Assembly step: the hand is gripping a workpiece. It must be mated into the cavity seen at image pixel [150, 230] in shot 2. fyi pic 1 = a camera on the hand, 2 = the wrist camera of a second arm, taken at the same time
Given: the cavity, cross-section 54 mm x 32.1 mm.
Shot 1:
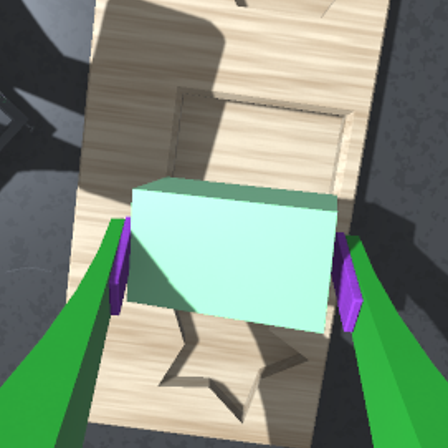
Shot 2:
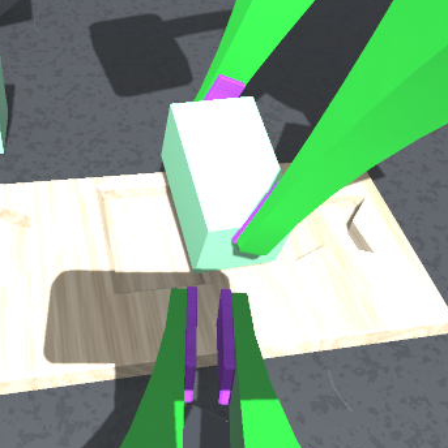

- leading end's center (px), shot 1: (245, 234)
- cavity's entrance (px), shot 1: (258, 153)
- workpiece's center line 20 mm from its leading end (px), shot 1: (233, 250)
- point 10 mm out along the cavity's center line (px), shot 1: (261, 156)
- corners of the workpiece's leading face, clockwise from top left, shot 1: (167, 176), (337, 194), (326, 295), (161, 271)
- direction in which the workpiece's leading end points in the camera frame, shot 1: [0.23, -0.12, 0.96]
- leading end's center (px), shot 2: (216, 206)
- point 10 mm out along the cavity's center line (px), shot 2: (151, 212)
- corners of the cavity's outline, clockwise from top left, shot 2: (100, 187), (176, 181), (205, 279), (118, 289)
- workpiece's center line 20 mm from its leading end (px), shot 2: (226, 176)
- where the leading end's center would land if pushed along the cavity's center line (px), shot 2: (212, 228)
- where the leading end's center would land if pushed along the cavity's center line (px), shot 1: (242, 226)
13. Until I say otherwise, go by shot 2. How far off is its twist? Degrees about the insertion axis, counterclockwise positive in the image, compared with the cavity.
+3
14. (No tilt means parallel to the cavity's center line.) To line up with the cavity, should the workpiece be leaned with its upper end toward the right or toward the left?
Its upper end should be leaned toward the left.
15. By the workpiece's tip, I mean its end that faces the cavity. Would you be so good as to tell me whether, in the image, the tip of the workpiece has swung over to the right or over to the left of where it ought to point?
It has swung 4° over to the left.
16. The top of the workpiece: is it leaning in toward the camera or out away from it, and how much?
In toward the camera, 13 degrees
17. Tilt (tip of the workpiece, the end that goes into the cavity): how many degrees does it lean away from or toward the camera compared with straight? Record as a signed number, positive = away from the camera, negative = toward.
13°
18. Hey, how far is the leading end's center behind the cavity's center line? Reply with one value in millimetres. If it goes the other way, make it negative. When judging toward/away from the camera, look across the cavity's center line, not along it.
5.6
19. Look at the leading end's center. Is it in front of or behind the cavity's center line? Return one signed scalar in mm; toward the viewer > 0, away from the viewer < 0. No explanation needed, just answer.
-5.6
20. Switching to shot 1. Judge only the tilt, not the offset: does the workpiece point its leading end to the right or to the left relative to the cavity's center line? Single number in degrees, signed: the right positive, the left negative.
13
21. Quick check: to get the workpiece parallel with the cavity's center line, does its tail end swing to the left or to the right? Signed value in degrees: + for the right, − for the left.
13
